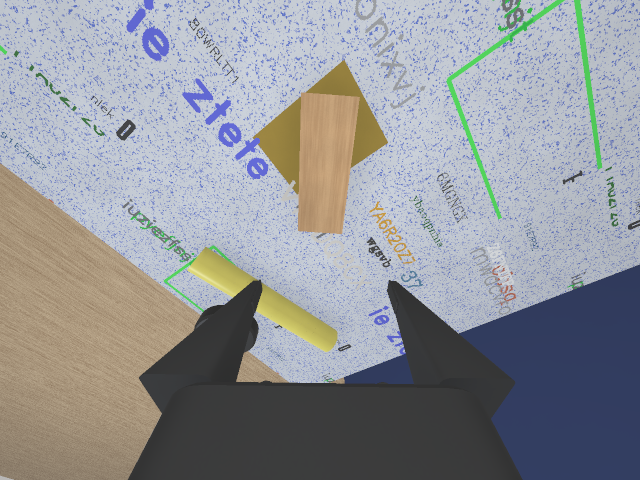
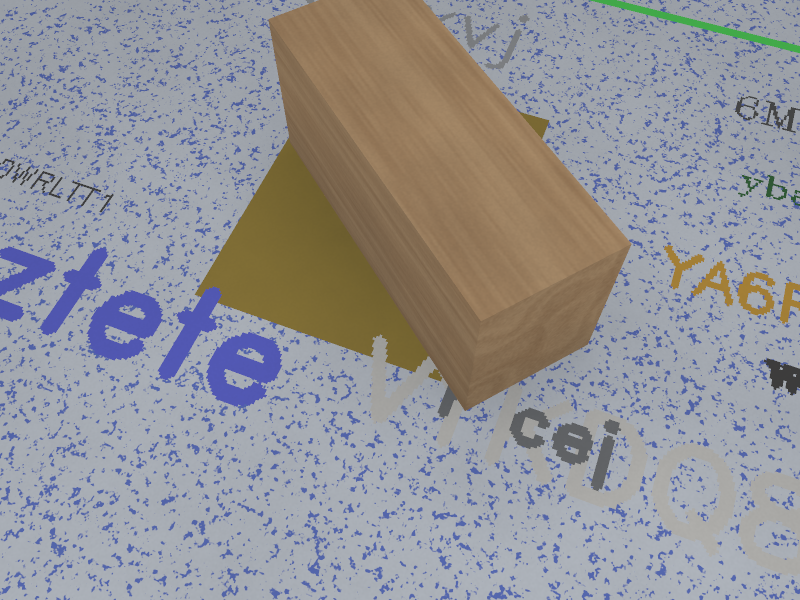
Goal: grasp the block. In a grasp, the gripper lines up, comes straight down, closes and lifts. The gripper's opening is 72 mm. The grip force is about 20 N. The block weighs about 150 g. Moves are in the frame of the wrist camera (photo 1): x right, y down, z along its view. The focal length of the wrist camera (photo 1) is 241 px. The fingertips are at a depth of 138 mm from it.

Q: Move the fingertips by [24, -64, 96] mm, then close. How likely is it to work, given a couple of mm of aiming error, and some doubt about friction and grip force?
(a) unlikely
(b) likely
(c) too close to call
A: a

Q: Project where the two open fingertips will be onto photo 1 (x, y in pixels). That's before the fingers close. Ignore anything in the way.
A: [309, 200] and [384, 200]
